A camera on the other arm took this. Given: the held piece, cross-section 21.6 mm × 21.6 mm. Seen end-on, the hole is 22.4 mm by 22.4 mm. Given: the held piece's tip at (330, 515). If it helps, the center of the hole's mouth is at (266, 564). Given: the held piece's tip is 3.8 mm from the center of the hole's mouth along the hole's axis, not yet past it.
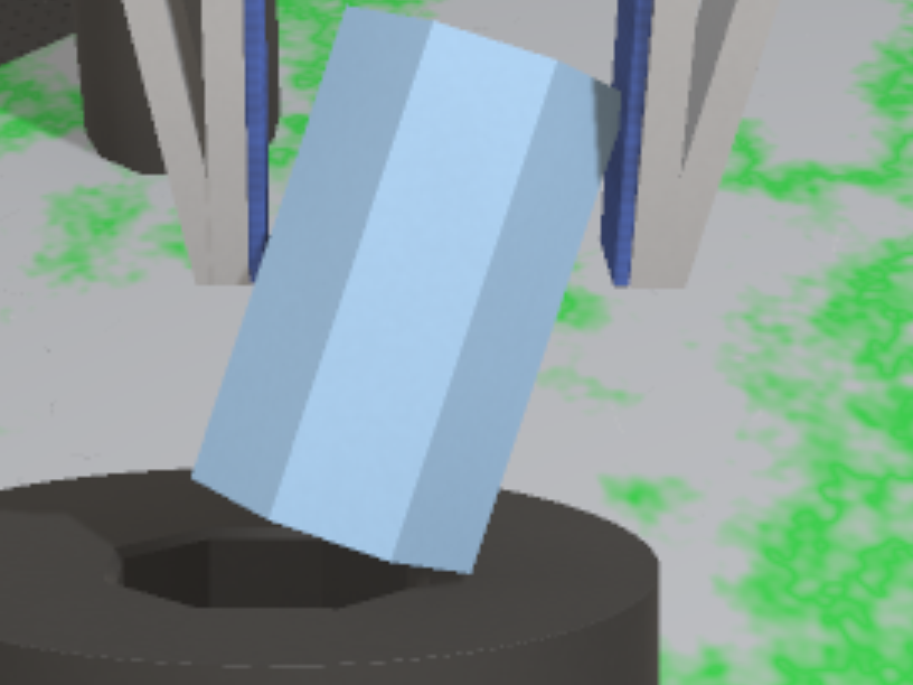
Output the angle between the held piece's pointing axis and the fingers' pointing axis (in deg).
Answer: 32
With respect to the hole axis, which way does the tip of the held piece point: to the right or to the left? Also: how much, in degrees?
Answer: 18 deg left
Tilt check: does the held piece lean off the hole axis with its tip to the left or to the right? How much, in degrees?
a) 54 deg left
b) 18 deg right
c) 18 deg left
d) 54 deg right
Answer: c
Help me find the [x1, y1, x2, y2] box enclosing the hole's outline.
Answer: [115, 529, 417, 605]
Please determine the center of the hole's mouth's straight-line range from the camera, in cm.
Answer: 13.4 cm
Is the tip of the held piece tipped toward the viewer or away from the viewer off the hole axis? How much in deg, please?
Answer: 3 deg toward
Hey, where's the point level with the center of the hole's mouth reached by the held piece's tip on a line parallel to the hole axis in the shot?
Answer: (330, 564)
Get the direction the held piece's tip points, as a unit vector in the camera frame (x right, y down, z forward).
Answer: [-0.31, 0.95, 0.02]
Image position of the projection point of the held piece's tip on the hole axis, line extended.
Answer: (266, 515)
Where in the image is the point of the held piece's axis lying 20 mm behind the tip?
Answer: (413, 265)
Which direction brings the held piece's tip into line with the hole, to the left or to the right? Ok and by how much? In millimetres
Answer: 4.9 mm left
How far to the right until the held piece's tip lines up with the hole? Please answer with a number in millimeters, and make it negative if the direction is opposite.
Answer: -4.9
